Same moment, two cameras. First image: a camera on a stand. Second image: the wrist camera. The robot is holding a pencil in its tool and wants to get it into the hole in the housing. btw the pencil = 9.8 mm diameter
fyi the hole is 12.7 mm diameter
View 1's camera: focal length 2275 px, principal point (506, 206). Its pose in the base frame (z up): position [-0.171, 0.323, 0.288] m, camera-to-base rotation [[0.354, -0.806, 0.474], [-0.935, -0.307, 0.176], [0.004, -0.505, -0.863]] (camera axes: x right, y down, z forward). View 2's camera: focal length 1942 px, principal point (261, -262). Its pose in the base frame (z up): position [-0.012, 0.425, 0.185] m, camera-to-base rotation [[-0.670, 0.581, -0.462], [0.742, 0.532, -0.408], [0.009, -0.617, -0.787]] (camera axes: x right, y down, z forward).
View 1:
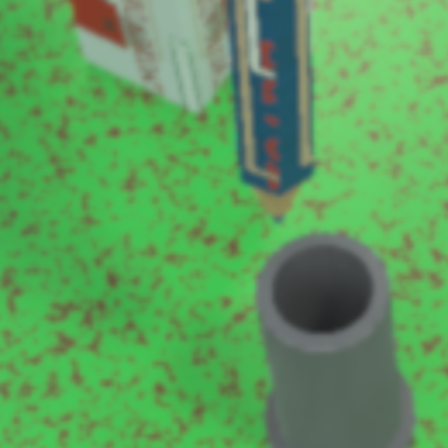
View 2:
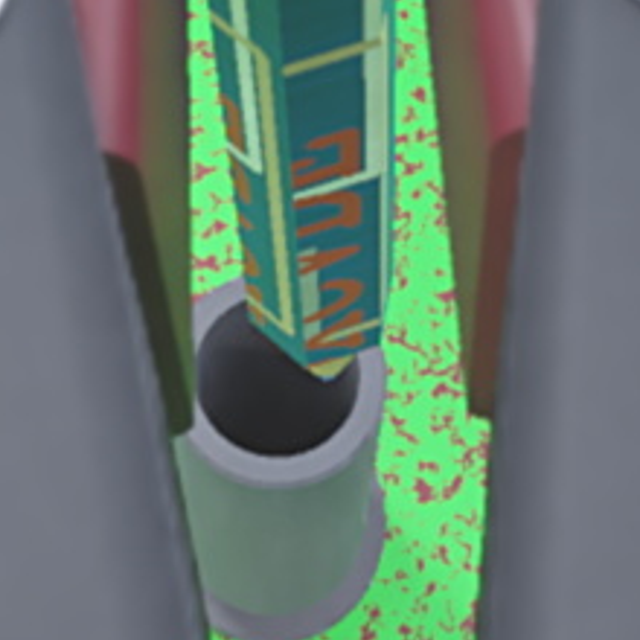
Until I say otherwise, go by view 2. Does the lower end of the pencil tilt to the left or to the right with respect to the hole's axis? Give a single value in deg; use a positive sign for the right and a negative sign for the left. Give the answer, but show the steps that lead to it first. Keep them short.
Lower end at (326, 373)
30 mm back along its center line: (315, 182)
If it were straight, that would be at (345, 186)
The difference has a component of 29.9 px to the left
At about 17.32 px/mm, that's 29.9 / 17.32 = 1.7 mm
Its tail end leans asin(1.7 / 30) = 3° that way, so its lower end points to the right
Answer: 3

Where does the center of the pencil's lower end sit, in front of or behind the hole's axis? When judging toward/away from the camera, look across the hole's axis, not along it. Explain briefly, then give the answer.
View 2: lower end at (326, 373), hole at (277, 373)
View 1: lower end at (278, 220), hole at (322, 289)
Let g be the gap along the axis, d the offset away from view 2's camera, and s the offset to the right in view 2
s ≈ 3.6 mm
In view 2 it looks 0.2 mm out along the axis: 0.34 g + 0.94 d - 0.03 s = 0.2
In view 1 it looks 8.9 mm out along the axis: 0.48 g - 0.87 d - 0.11 s = 8.9
Solving: g = 12.1 mm, d = -4.0 mm
Answer: in front
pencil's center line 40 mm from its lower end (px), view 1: (268, 27)
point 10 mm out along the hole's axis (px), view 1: (317, 249)
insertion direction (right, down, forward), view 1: [0.00, 0.51, 0.86]
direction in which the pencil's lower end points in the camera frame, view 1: [-0.06, 0.51, 0.86]
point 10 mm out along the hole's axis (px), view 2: (279, 323)
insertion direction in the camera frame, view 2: [-0.01, 0.62, 0.79]
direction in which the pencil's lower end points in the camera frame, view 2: [0.05, 0.62, 0.78]
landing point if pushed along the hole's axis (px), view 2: (321, 431)
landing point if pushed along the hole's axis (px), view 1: (286, 269)
